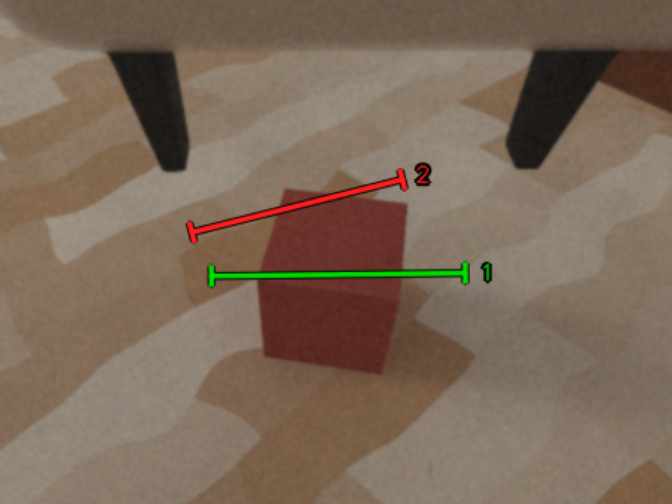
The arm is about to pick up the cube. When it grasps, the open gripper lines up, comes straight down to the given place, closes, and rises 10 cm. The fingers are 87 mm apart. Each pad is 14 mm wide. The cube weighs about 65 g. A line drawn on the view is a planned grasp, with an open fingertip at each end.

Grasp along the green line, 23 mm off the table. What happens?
It's held firmly, and lifts cleanly.
